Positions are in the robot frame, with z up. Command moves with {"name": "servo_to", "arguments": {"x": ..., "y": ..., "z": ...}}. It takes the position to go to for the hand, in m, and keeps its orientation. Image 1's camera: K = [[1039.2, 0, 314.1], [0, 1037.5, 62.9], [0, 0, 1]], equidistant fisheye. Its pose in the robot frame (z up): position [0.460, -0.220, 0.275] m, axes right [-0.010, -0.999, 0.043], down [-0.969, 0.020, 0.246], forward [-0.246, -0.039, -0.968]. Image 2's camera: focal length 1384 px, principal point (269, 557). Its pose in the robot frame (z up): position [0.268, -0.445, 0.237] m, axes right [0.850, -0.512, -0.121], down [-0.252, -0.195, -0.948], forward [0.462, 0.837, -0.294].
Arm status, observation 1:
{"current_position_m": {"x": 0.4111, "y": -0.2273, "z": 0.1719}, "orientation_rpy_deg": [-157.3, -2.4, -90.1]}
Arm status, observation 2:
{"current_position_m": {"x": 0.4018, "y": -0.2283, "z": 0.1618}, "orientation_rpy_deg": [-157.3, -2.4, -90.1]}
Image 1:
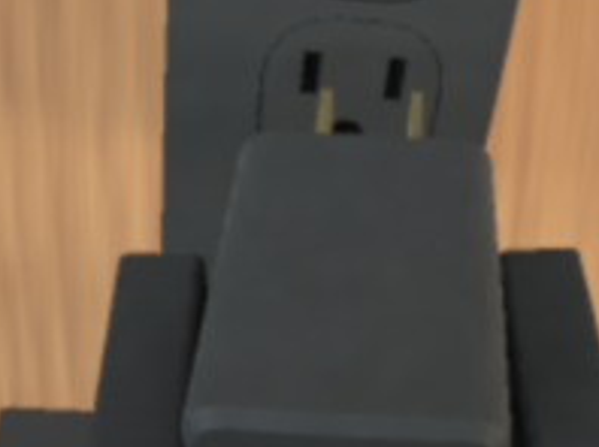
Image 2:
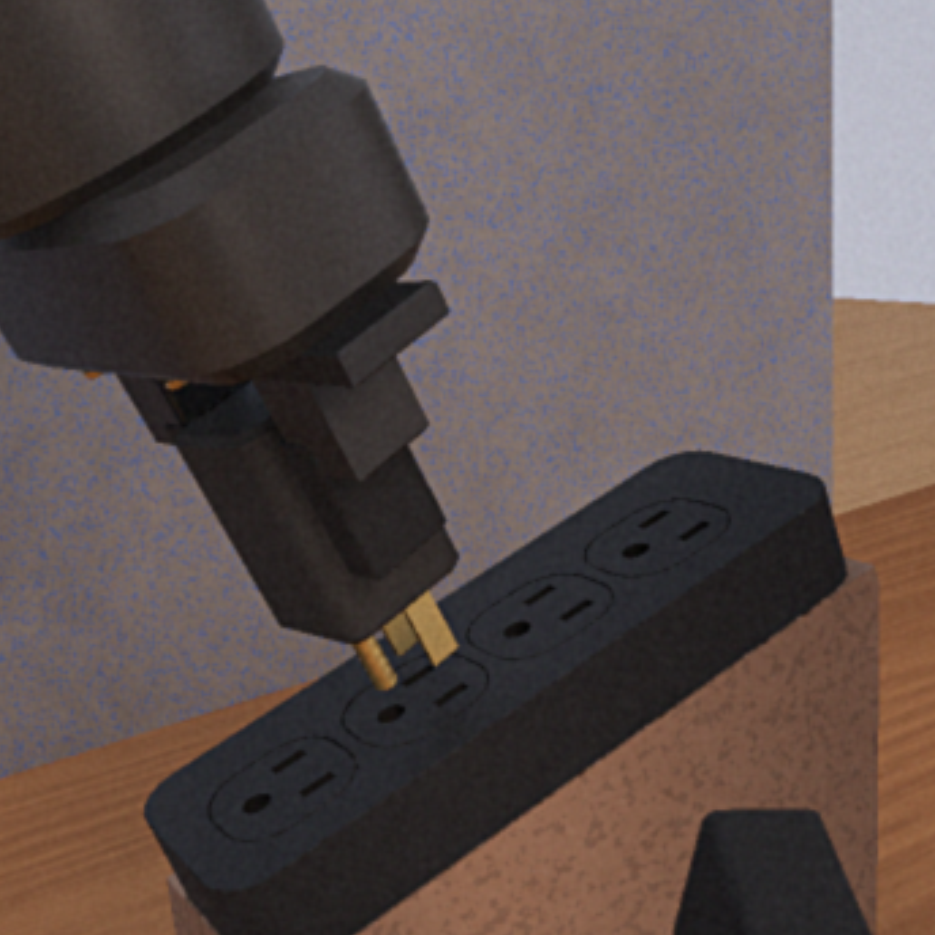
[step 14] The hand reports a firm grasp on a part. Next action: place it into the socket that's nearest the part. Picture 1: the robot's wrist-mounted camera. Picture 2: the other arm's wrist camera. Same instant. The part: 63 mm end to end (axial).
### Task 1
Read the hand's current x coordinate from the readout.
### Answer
0.4018

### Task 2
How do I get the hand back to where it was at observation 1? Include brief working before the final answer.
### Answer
Now at {"x": 0.4018, "y": -0.2283, "z": 0.1618}
Move by {"x": 0.0093, "y": 0.0010, "z": 0.0101}
x: 0.4018 + 0.0093 = 0.4111
y: -0.2283 + 0.0010 = -0.2273
z: 0.1618 + 0.0101 = 0.1719
Answer: {"name": "servo_to", "arguments": {"x": 0.4111, "y": -0.2273, "z": 0.1719}}

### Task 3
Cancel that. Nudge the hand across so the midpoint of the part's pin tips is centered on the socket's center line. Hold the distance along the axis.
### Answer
{"name": "servo_to", "arguments": {"x": 0.4016, "y": -0.2255, "z": 0.1617}}
